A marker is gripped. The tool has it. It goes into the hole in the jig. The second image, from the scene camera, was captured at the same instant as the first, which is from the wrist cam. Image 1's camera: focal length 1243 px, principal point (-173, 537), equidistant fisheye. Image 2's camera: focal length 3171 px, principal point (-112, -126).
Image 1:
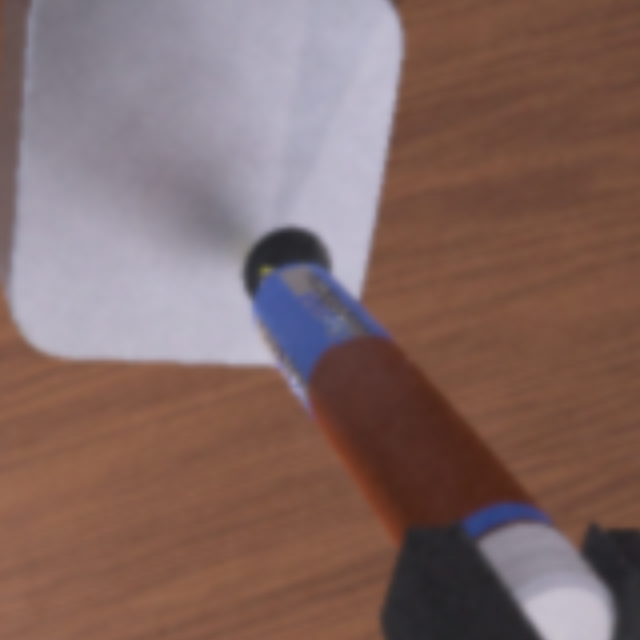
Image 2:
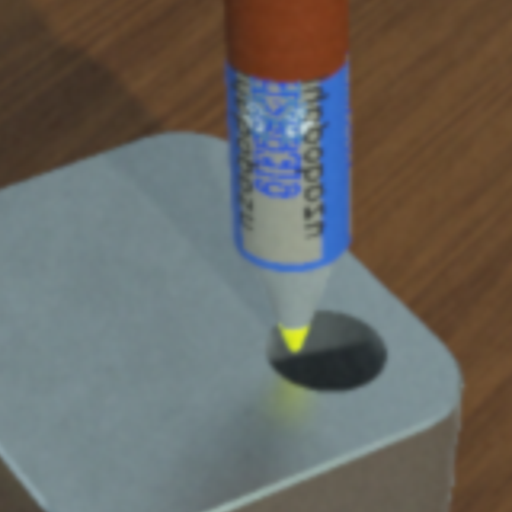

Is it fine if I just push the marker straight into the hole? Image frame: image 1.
No. Swing the marker's rear end 3° right and 3° toward the bottom of the picture, pivoting on its leading end. Move the marker 4.6 mm right and 0.7 mm toward the bottom of the picture. Then slide it straight in.
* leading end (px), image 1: (266, 271)
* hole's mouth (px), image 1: (287, 271)
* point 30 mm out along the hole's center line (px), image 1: (353, 347)
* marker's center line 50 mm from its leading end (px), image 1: (367, 396)
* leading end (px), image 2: (294, 346)
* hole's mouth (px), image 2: (325, 350)
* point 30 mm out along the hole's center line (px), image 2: (340, 169)
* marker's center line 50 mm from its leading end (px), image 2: (286, 31)
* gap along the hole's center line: 2.3 mm
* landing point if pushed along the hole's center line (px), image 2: (293, 359)
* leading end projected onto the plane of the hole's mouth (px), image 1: (262, 266)

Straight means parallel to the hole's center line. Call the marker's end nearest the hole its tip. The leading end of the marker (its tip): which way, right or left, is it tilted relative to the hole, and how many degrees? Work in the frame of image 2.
Right, 4°

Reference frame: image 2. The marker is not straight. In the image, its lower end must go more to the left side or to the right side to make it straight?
left
